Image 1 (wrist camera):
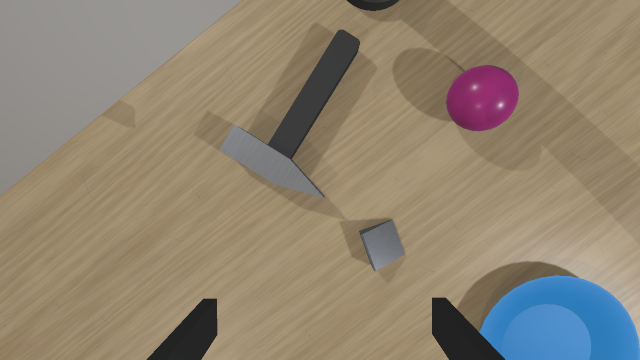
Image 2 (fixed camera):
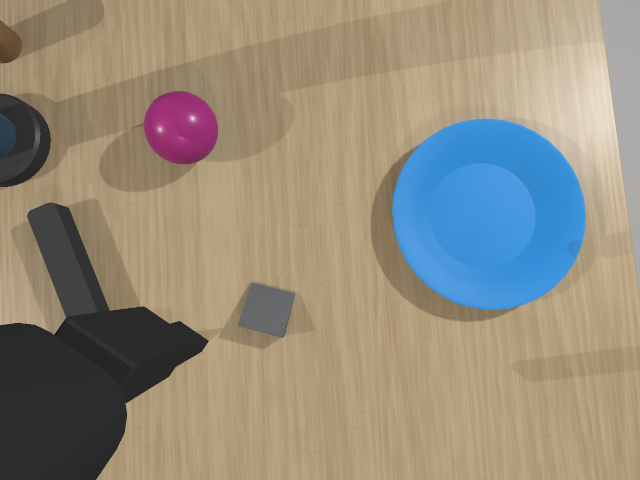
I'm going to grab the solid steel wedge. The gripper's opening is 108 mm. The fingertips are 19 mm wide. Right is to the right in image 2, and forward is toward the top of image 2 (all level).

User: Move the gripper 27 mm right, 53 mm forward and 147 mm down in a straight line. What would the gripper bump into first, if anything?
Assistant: Nothing
